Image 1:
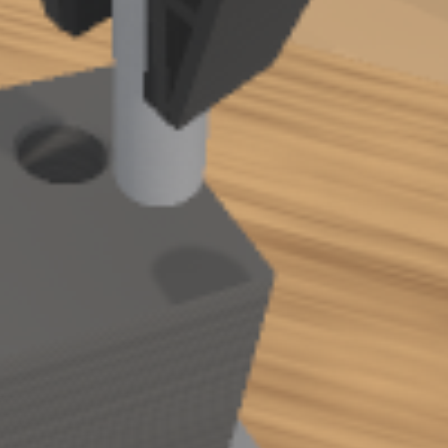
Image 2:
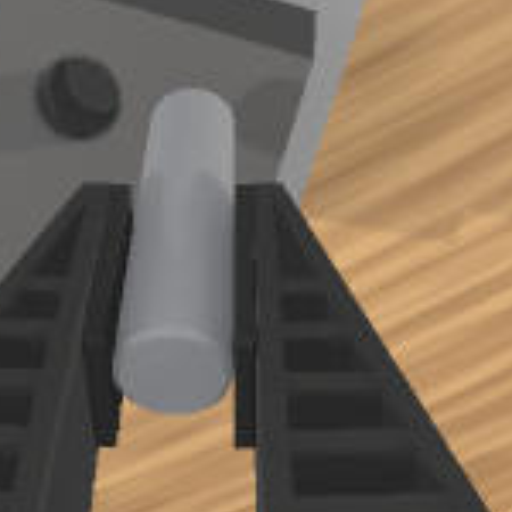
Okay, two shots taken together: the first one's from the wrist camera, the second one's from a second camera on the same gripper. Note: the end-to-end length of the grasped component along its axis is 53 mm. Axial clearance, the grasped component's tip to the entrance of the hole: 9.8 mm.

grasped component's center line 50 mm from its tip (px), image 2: [173, 360]
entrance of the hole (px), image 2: [77, 100]

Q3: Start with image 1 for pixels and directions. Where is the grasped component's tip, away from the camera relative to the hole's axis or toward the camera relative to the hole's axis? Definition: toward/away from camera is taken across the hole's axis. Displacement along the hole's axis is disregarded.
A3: toward

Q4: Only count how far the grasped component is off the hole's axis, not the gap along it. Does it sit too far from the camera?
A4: No.
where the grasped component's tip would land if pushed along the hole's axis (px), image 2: [201, 106]
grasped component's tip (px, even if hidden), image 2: [192, 123]
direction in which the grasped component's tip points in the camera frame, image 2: [-0.03, -0.54, 0.84]
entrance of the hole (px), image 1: [63, 150]
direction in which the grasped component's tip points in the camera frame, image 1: [-0.04, 0.66, 0.75]
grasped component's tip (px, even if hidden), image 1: [159, 173]

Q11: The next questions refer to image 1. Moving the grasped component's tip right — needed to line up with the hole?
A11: no

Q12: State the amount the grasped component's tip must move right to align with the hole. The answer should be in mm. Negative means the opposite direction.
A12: -14
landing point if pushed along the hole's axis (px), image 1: [150, 226]
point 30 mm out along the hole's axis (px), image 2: [20, 159]

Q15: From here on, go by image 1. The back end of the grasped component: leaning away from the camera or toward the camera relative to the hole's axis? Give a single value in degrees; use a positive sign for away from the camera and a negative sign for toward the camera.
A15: -12

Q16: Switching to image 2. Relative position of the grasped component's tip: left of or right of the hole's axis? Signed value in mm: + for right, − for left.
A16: 19
